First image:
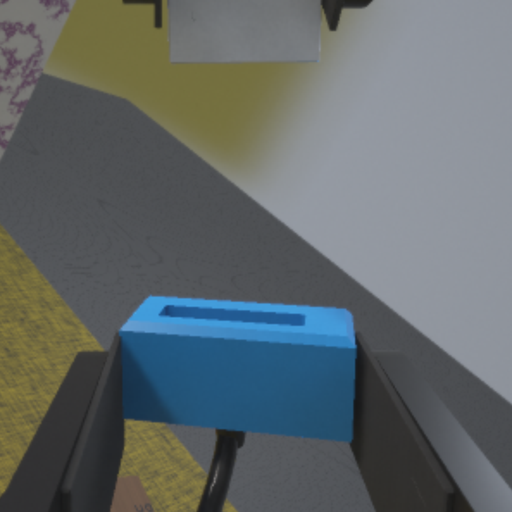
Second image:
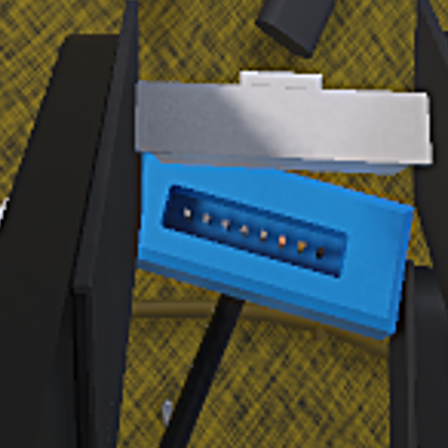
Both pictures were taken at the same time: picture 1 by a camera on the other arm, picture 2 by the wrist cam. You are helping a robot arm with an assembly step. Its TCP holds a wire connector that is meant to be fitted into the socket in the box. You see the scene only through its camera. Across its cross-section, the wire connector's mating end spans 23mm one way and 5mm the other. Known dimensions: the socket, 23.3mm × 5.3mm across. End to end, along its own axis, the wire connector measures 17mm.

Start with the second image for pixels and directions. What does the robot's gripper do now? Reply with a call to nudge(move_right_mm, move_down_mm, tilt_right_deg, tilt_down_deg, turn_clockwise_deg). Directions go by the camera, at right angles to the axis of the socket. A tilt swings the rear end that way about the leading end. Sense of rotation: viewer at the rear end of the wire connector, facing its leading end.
nudge(-1.7, 2.8, 1, -6, 12)
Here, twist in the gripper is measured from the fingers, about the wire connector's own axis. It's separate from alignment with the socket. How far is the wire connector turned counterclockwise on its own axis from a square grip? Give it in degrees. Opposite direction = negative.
-3
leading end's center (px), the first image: [243, 62]
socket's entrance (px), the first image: [232, 315]
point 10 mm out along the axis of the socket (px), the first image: [232, 254]
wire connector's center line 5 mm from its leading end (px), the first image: [243, 29]
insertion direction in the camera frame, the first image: [0.00, 0.99, 0.15]
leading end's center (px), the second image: [278, 141]
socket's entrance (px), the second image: [254, 230]
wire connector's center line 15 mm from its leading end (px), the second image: [280, 124]
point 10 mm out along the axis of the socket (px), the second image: [255, 218]
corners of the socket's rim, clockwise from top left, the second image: [170, 183], [349, 233], [341, 279], [159, 226]
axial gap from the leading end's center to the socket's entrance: 40.0 mm
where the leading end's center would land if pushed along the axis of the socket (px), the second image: [266, 206]
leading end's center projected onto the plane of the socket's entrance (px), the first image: [240, 309]
